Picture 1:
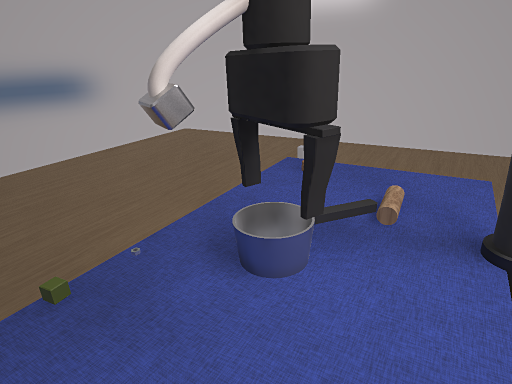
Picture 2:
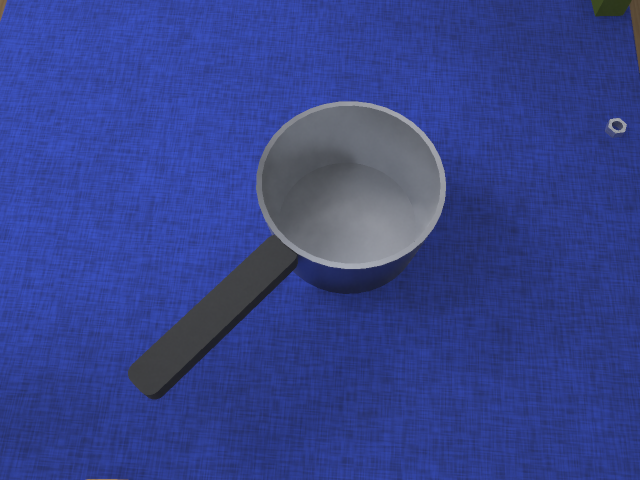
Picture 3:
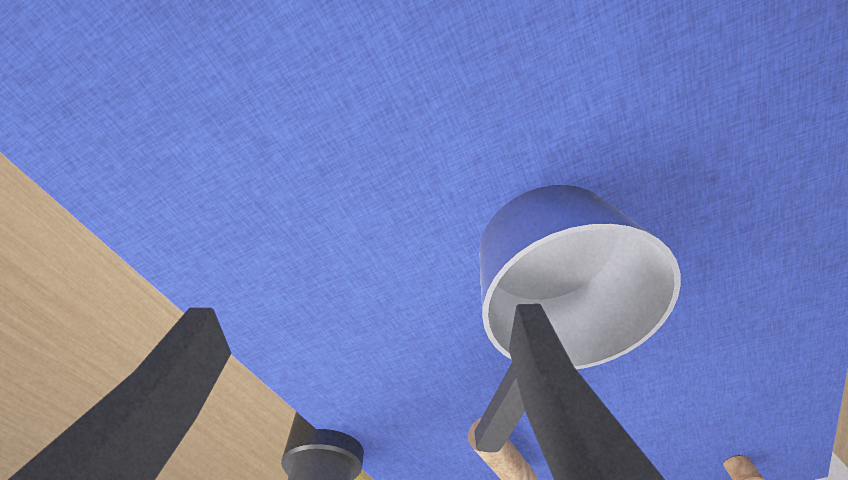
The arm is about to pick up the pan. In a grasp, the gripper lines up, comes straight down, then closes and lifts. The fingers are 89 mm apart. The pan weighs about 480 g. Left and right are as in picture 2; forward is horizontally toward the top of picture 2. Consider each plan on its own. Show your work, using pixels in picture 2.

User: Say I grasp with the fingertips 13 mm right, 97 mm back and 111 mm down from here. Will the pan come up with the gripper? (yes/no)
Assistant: Open fingertips: (221, 135) and (334, 193)
Their height above the table: 44 mm
Way in: clear.
The fingers overlap it by 22 mm from their tips.
Width at the pads: 7 mm
Once gripped, the pads press on it about 5° from head-on.
Weight: about 480 g
Center of mass: (340, 215), 55 mm horizontally from the middle of where it's gripped
The pads can hold that.
Answer: yes

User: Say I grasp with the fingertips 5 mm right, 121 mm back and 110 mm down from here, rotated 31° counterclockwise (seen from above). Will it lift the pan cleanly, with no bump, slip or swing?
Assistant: Open fingertips: (195, 196) and (331, 194)
Their height above the table: 45 mm
Way in: clear.
The fingers overlap it by 21 mm from their tips.
Width at the pads: 6 mm
Once gripped, the pads press on it head-on.
Weight: about 480 g
Center of mass: (340, 215), 51 mm horizontally from the middle of where it's gripped
The pads can hold that.
Answer: Yes.

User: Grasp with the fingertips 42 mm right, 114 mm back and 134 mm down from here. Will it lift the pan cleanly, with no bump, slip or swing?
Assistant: Open fingertips: (265, 174) and (376, 231)
Their height above the table: 22 mm
Way in: clear.
The fingers overlap it by 45 mm from their tips.
Width at the pads: 6 mm
Once gripped, the pads press on it about 15° from head-on.
Weight: about 480 g
Center of mass: (340, 215), 53 mm horizontally from the middle of where it's gripped
The pads can hold that.
Answer: Yes
